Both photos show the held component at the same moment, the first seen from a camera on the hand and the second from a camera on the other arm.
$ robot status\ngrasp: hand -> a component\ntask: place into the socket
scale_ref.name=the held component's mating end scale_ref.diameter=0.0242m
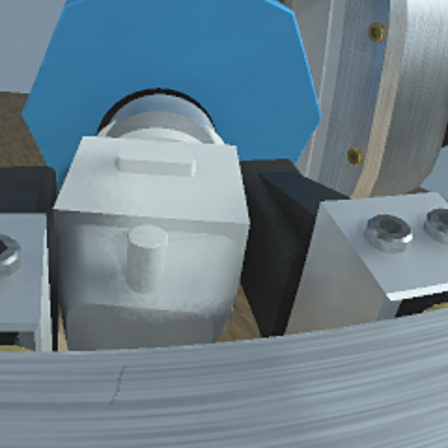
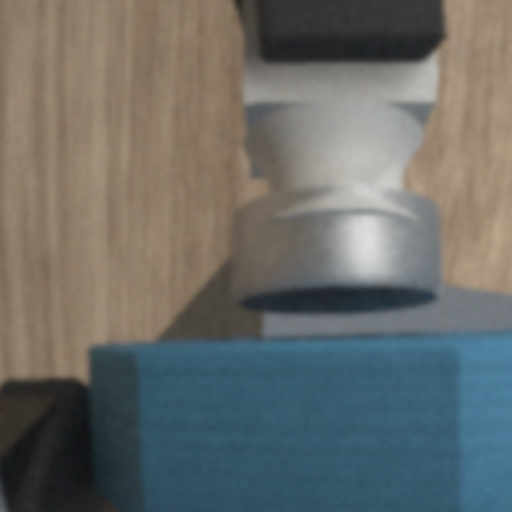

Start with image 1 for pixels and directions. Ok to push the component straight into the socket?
Not yet. Tilt the component's back end 6.5° right, pivoting on its leading end. Shift the component 1.7 mm away from the camera. Then push it straight in.
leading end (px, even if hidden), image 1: (160, 146)
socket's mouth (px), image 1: (156, 146)
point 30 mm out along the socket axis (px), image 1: (168, 222)
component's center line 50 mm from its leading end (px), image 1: (142, 307)
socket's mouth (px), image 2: (323, 336)
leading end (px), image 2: (338, 302)
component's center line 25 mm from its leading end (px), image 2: (330, 98)
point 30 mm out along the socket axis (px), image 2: (314, 82)
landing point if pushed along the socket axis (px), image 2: (339, 336)
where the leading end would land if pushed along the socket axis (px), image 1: (159, 138)

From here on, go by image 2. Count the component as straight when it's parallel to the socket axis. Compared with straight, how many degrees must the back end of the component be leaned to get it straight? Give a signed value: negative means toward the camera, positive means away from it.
-6.8°

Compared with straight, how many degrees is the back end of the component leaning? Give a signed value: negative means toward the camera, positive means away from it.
+6.8°

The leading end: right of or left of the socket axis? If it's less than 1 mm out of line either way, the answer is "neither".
right

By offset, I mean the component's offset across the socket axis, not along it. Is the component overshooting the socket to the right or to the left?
right
